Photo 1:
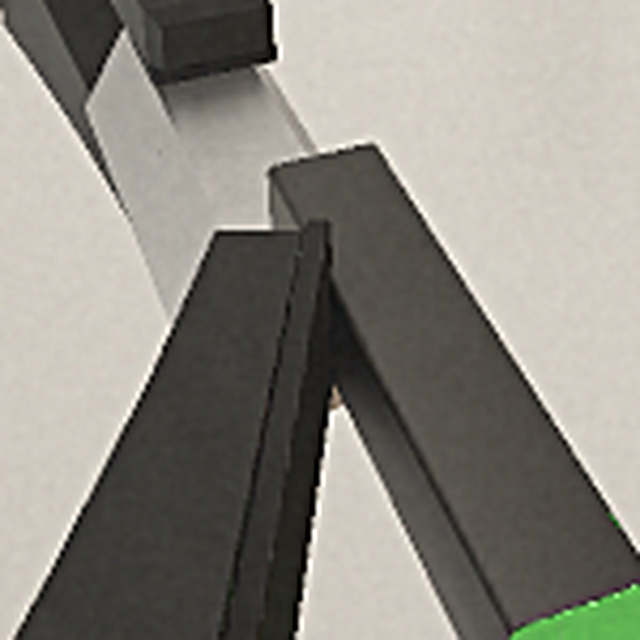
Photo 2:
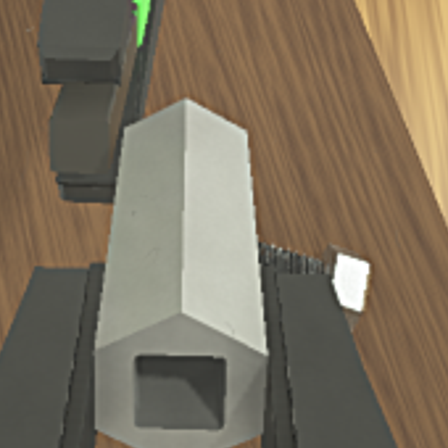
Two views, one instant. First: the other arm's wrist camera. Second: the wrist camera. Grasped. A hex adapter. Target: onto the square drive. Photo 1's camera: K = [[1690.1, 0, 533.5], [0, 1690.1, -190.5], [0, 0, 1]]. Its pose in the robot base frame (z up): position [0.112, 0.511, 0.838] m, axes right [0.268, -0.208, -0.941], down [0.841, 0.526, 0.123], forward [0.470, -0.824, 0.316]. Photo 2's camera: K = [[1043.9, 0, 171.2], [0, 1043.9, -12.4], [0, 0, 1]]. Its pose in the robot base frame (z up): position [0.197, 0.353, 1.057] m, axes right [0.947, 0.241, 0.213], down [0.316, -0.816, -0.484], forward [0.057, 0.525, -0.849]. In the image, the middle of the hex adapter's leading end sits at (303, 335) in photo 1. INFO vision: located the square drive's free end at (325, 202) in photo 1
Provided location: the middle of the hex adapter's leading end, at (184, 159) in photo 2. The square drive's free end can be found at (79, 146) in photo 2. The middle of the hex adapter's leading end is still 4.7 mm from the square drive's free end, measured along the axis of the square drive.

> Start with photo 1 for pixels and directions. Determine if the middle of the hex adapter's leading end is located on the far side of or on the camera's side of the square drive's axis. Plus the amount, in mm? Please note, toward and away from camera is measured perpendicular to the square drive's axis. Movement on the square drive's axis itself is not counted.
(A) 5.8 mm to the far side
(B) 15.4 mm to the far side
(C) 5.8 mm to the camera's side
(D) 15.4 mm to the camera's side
B
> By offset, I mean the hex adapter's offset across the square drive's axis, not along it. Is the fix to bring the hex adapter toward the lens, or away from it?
Toward the lens, 15.4 mm.
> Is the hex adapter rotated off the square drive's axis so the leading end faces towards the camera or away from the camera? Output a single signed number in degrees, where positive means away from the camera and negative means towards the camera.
-2
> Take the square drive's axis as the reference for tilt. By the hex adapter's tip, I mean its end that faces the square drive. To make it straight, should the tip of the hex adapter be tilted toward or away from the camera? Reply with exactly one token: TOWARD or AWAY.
AWAY
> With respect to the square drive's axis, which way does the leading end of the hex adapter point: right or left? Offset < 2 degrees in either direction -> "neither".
neither
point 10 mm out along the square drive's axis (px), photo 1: (291, 141)
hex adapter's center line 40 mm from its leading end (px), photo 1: (197, 125)
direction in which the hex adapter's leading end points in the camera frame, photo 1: [0.41, 0.31, -0.86]
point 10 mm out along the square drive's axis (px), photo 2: (69, 180)
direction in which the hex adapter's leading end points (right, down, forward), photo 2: [0.02, -0.35, 0.94]
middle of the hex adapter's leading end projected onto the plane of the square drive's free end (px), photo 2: (186, 144)
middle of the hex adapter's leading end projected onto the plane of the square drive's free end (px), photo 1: (319, 367)
